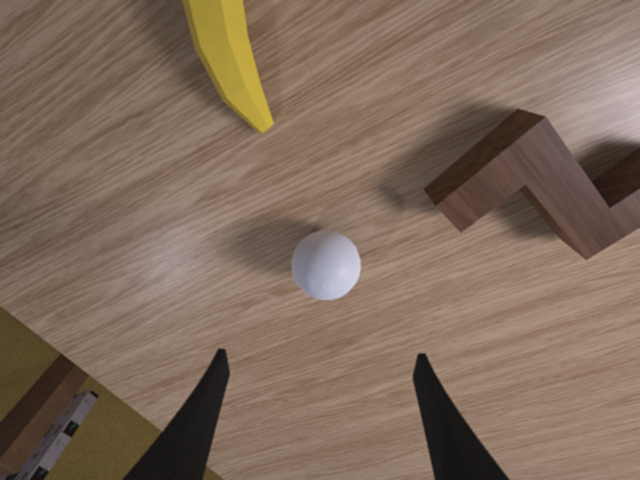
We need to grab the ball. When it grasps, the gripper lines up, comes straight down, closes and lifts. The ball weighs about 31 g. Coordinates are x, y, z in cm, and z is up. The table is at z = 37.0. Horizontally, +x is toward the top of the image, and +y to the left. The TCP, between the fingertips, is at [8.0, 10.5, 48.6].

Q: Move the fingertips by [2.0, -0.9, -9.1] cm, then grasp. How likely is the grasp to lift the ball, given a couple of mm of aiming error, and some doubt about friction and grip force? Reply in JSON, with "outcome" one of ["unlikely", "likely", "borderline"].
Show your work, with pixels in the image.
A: Open fingertips: [276, 217] and [399, 219]
Their height above the table: 2.5 cm
Way in: clear.
Between the pads: nothing. They close 0.5 cm to the side of it.
Answer: {"outcome": "unlikely"}

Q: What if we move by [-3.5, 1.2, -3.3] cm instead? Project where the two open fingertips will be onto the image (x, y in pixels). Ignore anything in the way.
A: [232, 355] and [369, 358]

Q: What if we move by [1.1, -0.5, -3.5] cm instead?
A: [255, 284] and [412, 287]
